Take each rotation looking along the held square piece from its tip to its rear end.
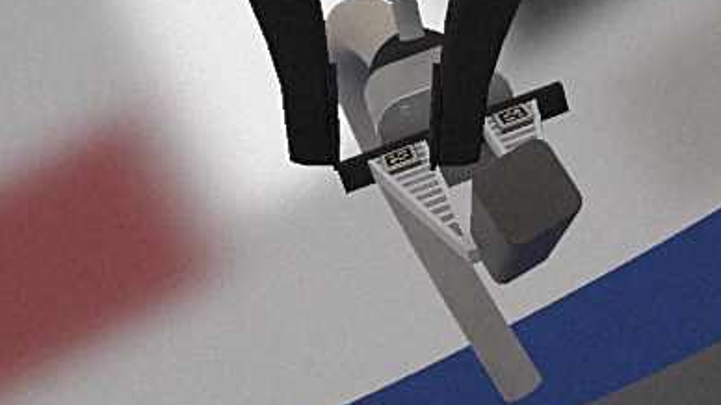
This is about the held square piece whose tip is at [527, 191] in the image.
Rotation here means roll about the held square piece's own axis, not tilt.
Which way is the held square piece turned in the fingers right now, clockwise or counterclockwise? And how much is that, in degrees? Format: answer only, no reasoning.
10.1° counterclockwise
